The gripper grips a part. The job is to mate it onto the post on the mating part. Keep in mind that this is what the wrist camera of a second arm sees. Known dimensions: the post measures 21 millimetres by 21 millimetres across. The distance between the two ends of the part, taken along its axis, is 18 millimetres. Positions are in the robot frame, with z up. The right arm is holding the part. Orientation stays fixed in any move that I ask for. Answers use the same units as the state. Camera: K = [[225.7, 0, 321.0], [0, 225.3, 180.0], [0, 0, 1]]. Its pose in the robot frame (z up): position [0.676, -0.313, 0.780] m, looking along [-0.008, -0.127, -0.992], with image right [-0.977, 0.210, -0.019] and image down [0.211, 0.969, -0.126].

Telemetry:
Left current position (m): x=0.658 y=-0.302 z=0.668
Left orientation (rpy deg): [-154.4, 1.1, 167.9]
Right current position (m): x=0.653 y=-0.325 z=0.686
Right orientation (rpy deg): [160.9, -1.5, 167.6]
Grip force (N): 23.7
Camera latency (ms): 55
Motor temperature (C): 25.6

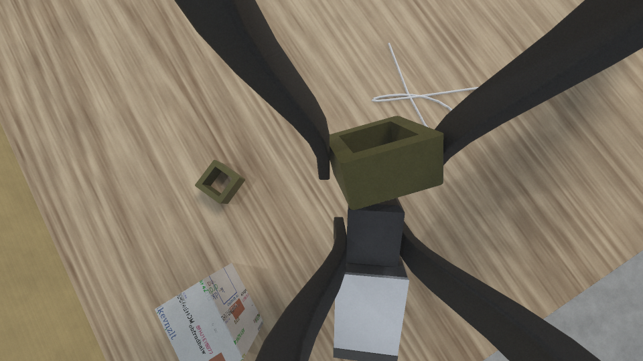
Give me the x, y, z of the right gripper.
x=0.653 y=-0.325 z=0.686
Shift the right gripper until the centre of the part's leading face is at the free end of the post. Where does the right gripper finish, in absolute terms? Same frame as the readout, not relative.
x=0.656 y=-0.319 z=0.681
